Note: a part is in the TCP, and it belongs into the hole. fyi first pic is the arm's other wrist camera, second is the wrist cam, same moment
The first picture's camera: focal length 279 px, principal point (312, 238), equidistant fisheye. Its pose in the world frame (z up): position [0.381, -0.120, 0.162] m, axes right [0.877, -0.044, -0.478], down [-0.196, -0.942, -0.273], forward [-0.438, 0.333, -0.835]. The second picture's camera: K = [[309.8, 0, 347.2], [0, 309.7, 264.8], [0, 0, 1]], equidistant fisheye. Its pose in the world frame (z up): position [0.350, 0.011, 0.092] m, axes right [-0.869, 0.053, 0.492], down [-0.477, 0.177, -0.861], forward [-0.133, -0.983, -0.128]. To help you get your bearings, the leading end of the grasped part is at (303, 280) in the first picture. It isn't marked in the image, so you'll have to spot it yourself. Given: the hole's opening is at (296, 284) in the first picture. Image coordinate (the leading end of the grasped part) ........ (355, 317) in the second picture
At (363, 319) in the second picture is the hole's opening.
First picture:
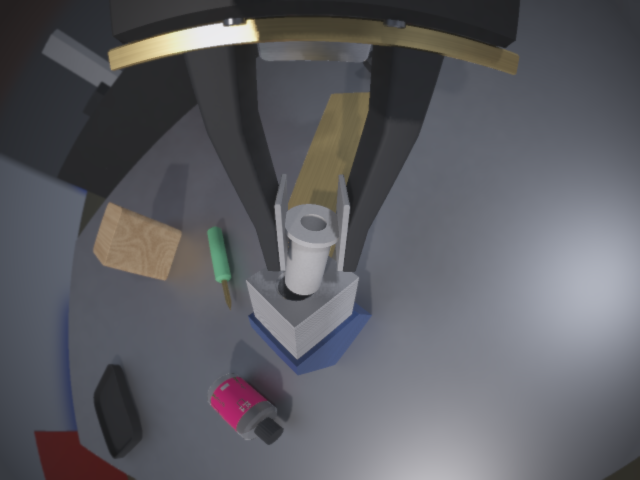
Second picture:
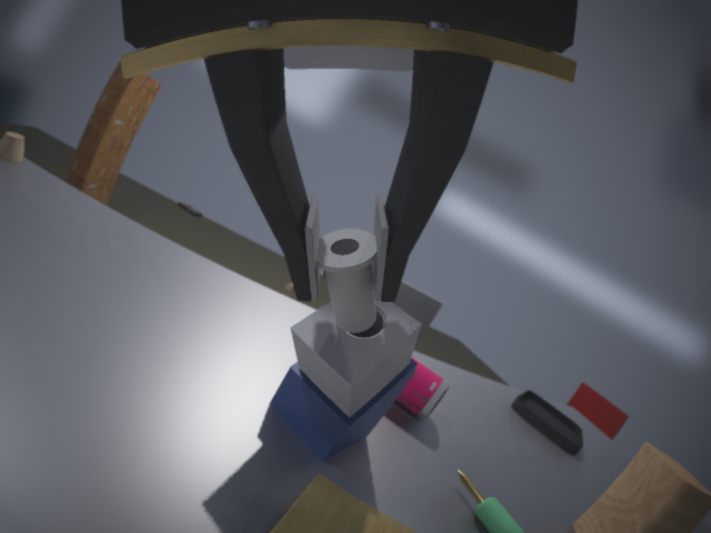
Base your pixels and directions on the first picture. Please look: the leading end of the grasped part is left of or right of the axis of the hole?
right

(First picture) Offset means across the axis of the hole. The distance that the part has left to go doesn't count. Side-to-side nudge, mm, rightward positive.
-3.0 mm

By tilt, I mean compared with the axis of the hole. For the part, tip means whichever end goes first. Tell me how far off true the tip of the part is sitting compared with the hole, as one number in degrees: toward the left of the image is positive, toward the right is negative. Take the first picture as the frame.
7°

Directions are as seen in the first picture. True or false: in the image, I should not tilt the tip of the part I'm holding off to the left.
True

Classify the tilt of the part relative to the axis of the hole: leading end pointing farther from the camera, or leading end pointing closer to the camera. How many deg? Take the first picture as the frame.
3° farther
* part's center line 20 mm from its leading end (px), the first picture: (309, 246)
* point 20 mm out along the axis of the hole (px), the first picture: (294, 249)
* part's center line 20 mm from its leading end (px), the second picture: (349, 275)
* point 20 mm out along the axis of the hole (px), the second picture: (366, 281)
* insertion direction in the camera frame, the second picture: [-0.01, 0.76, 0.65]
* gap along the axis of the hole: 2.2 mm
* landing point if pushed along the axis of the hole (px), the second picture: (355, 320)
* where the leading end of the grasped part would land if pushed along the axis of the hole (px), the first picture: (303, 283)
